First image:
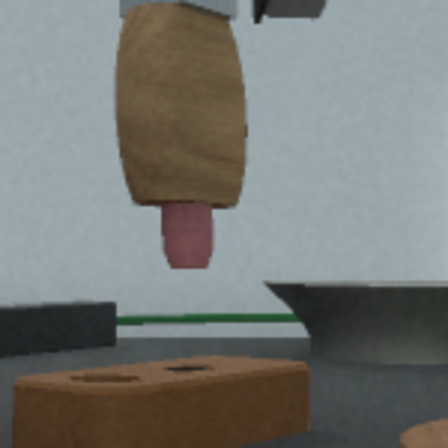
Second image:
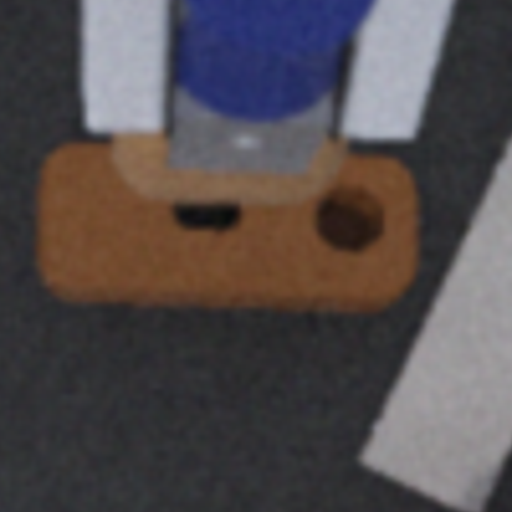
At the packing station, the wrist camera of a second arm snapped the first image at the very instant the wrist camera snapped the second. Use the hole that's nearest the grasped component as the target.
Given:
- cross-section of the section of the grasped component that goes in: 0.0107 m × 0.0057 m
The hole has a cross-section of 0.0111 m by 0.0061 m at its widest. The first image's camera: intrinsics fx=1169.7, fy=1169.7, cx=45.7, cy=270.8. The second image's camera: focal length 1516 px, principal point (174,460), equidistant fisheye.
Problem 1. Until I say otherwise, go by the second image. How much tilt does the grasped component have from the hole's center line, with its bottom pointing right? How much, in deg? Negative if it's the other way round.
1
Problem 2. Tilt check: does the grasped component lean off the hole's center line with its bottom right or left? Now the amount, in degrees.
right, 1 degree
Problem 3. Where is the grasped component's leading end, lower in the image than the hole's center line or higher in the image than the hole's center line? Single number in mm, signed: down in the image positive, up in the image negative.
0
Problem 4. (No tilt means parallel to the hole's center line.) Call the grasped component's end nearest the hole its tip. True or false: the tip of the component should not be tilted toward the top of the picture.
True
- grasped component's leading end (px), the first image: (189,268)
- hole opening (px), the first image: (188,368)
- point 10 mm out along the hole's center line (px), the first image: (189,309)
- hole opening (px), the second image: (206,212)
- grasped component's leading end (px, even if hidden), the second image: (215,184)
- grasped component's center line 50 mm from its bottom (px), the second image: (241,100)
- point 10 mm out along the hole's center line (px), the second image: (212,196)
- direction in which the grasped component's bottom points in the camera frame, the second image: [-0.03, 0.01, 1.00]
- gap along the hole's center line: 17 mm
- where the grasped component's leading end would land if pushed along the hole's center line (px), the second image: (206,212)
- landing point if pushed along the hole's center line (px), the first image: (188,368)
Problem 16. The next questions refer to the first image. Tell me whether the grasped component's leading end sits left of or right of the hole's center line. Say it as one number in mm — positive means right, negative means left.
0
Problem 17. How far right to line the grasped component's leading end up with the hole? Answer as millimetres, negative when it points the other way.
0
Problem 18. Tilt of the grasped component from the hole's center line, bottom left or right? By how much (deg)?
right, 3 degrees
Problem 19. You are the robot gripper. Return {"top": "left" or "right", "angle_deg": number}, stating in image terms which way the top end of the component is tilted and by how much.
{"top": "left", "angle_deg": 3}
